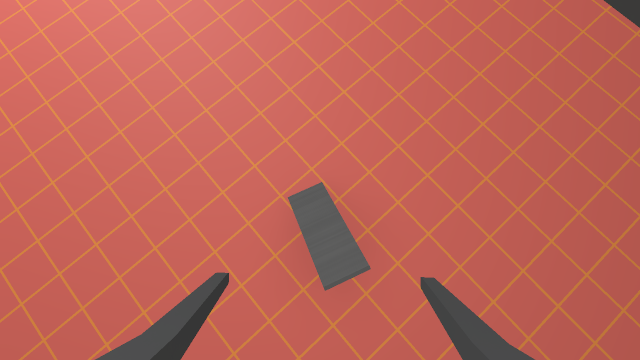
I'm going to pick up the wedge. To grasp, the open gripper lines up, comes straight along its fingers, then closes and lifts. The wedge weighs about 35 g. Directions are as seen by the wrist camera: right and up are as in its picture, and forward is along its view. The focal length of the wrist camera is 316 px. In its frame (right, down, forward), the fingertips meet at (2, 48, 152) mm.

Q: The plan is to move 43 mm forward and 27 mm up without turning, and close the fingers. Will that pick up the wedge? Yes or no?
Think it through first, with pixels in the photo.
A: Open fingertips: (248, 212) and (397, 215)
Their height above the table: 16 mm
Way in: clear.
The fingers overlap it by 14 mm from their tips.
They meet a corner or a slope.
That's too steep for friction to hold.
Answer: No
